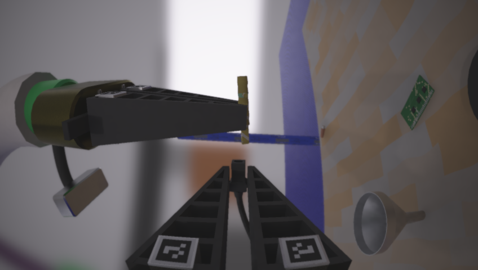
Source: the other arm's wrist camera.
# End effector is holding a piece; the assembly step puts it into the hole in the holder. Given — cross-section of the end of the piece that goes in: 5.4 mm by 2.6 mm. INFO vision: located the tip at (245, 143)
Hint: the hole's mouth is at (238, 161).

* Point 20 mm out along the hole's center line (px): (238, 134)
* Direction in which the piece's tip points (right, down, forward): [0.06, 0.96, 0.28]
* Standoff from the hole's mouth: 11 mm
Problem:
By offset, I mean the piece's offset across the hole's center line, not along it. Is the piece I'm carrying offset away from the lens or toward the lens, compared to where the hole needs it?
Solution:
It's offset away from the lens.
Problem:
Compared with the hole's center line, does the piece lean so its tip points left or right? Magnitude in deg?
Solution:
Right, 3 deg
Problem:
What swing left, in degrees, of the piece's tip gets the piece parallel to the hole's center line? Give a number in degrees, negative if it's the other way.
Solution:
+3
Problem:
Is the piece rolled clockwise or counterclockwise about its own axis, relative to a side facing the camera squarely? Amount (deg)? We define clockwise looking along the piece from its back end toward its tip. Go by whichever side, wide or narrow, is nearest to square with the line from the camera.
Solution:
Hard to tell from this view: somewhere between 0 deg and 62 deg counterclockwise. I'd look again from closer, or from another side.
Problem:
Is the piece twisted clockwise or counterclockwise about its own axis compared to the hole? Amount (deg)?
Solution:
Hard to tell from this view: probably between 9 deg counterclockwise and 72 deg counterclockwise. A closer look or another angle would help.
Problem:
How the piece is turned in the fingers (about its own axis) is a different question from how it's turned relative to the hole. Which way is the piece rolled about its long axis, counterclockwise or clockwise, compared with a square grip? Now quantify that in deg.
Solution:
Unclear from this view: probably between 32 deg clockwise and 31 deg counterclockwise. A closer look or another angle would help.
